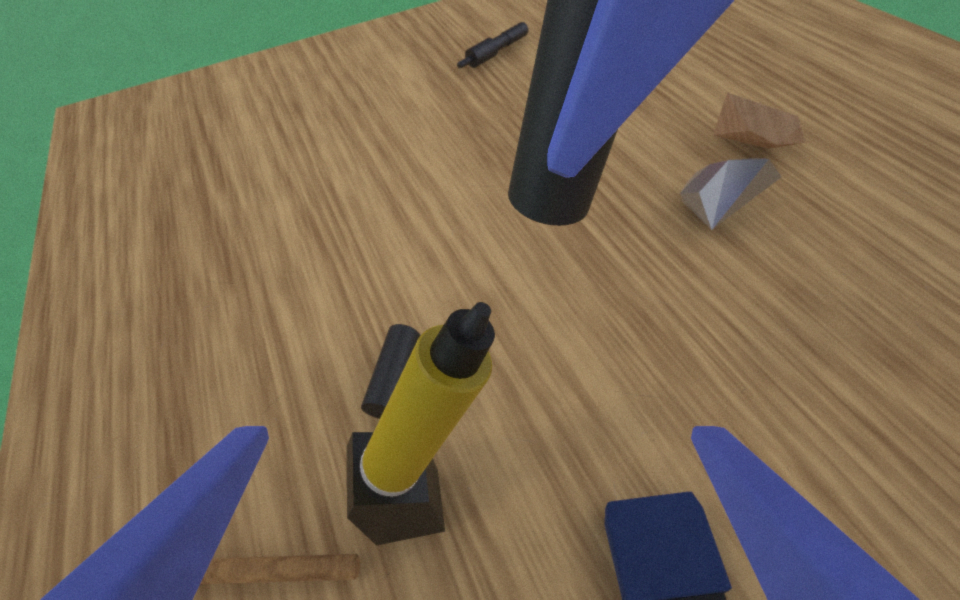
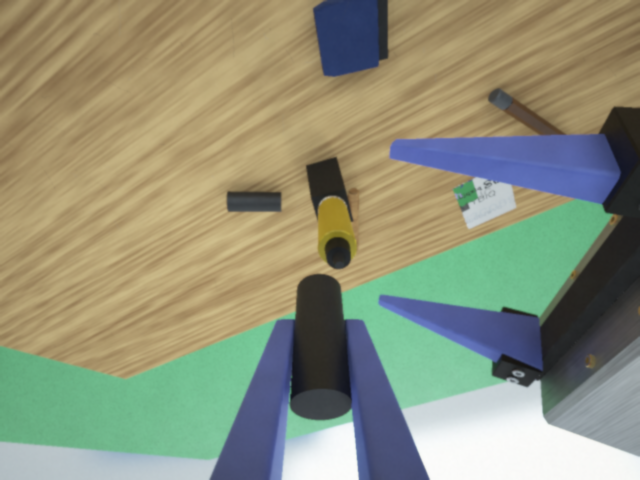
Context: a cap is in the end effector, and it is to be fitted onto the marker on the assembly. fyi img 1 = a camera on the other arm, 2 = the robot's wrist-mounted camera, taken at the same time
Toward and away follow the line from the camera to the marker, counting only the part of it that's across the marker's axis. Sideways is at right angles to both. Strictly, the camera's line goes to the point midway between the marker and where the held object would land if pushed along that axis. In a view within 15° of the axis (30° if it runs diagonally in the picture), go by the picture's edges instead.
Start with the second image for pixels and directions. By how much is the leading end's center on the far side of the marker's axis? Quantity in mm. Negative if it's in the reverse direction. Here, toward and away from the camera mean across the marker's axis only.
-4

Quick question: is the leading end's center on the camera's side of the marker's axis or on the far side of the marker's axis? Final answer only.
Camera's side

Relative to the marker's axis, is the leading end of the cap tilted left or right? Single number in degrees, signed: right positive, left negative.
0

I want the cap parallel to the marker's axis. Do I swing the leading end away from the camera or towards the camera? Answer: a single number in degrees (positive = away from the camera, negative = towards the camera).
14

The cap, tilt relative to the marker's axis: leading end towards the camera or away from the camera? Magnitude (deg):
Towards, 14°

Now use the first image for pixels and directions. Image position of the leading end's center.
[548, 200]

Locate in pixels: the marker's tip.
[483, 308]

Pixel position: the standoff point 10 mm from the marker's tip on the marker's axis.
[500, 278]

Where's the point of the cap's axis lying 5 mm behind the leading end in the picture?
[554, 179]

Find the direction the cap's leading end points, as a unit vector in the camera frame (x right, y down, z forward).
[-0.13, 0.68, 0.73]

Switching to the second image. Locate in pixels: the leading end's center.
[319, 289]

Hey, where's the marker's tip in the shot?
[339, 265]

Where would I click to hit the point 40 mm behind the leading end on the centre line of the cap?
[320, 396]

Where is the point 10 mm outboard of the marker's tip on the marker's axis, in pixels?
[341, 276]

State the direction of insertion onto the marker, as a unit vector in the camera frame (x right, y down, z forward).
[0.00, -0.38, 0.93]

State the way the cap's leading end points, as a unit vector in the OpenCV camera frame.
[-0.02, -0.59, 0.81]

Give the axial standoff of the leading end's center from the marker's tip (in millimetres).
26 mm

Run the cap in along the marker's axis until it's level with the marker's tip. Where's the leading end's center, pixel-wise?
[319, 259]

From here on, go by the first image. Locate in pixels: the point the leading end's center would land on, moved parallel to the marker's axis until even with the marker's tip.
[498, 284]
